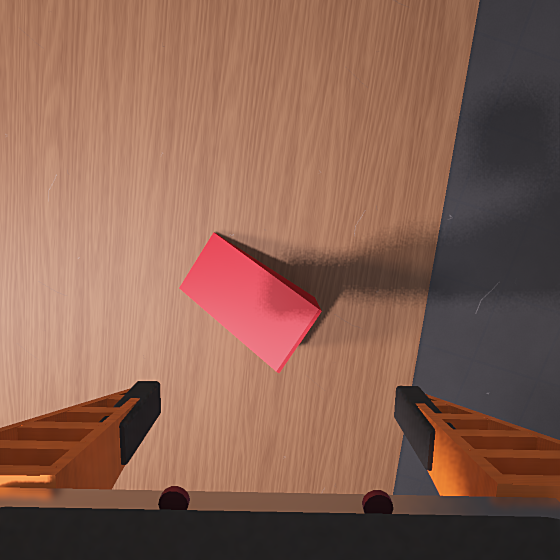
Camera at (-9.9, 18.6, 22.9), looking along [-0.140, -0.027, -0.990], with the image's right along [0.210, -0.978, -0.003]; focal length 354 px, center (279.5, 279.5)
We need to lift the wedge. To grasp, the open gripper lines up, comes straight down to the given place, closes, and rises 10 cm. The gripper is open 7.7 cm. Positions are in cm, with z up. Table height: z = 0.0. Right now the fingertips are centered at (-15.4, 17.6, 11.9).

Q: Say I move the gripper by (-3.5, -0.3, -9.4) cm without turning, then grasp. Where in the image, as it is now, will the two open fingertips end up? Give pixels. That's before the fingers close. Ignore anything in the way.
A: (209, 378) and (335, 381)

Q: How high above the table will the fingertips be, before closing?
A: 2.5 cm

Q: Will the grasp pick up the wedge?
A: No.

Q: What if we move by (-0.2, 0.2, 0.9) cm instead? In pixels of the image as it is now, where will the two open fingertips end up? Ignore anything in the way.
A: (144, 416) and (397, 421)

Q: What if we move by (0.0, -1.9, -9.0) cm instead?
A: (245, 331) and (377, 333)

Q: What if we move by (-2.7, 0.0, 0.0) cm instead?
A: (148, 469) and (374, 474)

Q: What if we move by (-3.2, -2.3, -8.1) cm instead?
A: (239, 389) and (374, 392)

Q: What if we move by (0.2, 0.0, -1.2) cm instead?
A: (172, 378) and (385, 382)

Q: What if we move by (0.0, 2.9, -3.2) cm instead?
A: (118, 347) and (303, 351)

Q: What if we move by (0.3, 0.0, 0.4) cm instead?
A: (158, 395) and (400, 399)
